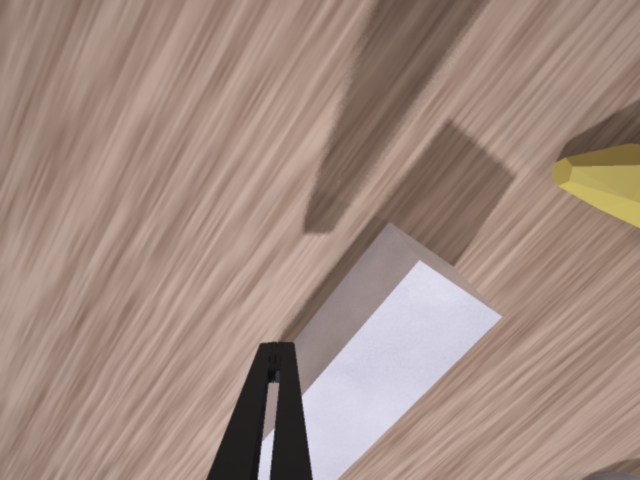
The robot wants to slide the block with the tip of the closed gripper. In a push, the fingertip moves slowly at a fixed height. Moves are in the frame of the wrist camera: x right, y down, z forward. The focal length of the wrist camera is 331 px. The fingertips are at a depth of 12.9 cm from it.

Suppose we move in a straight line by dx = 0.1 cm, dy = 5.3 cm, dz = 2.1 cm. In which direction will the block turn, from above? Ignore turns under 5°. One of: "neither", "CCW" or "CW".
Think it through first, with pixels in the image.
The push goes from [277, 347] to [285, 450].
In the image, it goes mostly down.
The center of mass is at [351, 363]. Projected to the push's height, it's at [356, 387].
The push's line passes left of the center of mass.
Pushing down, left of the center of mass, turns it counterclockwise.
Answer: CCW
